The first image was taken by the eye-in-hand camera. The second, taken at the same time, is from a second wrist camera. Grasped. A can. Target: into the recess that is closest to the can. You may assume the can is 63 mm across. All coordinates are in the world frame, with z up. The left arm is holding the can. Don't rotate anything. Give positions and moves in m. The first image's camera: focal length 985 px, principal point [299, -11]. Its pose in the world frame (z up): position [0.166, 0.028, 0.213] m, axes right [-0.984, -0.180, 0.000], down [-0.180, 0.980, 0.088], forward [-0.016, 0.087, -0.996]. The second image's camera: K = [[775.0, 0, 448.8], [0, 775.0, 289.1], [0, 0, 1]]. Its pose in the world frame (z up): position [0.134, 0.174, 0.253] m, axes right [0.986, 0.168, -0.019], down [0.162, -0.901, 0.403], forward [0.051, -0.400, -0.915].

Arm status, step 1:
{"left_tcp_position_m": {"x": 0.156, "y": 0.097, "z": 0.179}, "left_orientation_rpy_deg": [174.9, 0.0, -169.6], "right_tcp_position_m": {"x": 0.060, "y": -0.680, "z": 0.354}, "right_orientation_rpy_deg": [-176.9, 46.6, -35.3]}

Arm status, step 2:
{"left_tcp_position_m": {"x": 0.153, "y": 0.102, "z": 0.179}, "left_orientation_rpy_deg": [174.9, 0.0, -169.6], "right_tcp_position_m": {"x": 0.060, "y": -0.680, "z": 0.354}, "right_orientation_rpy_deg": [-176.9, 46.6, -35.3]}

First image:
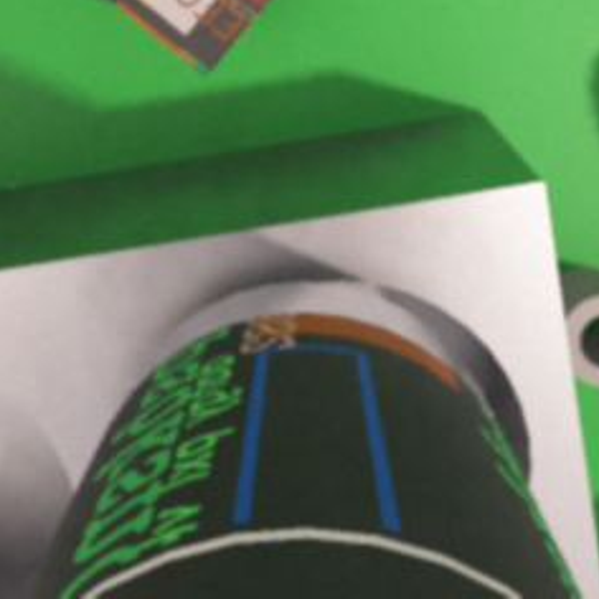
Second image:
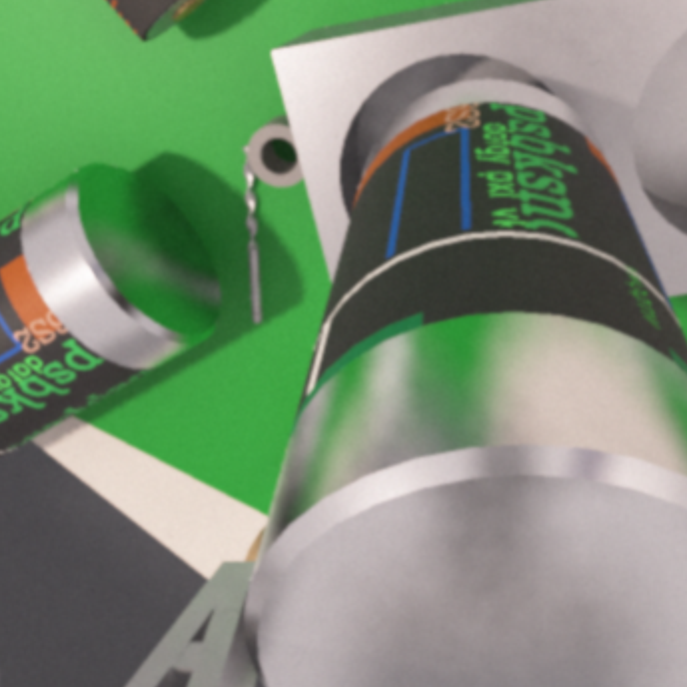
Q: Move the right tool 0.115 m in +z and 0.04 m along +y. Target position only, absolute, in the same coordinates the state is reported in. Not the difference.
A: {"x": 0.060, "y": -0.640, "z": 0.469}

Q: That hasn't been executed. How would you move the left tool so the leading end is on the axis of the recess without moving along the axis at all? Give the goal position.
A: {"x": 0.146, "y": 0.104, "z": 0.179}
